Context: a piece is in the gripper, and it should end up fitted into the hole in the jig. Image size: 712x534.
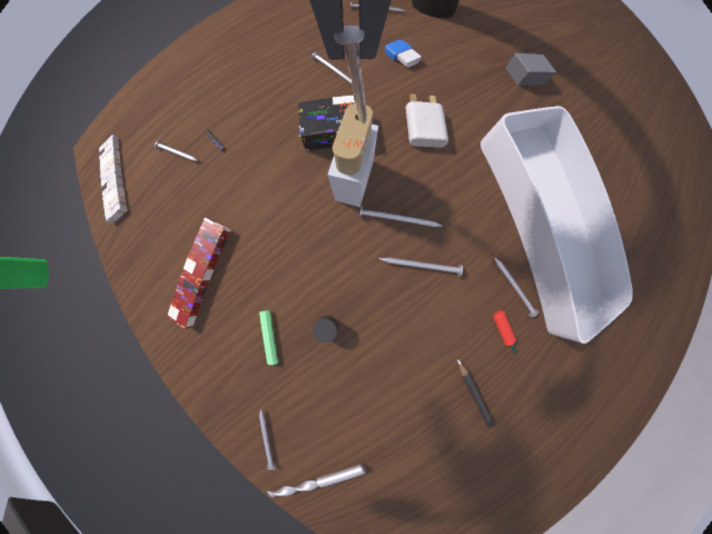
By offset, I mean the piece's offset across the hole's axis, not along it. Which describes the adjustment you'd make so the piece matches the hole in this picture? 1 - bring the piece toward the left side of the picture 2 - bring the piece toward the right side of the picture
1
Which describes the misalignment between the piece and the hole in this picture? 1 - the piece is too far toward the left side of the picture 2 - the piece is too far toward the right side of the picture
2
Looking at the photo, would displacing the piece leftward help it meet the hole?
Yes
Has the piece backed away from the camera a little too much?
No
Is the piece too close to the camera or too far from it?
Too close
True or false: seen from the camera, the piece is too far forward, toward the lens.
True
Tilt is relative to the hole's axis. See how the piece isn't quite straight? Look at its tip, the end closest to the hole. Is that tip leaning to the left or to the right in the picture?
Right
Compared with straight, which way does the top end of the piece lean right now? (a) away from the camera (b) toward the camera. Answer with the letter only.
b
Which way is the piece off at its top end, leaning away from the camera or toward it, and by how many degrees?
Toward the camera, 3.4°
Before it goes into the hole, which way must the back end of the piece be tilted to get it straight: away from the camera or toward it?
The back end must be tilted 3.4° away from the camera.
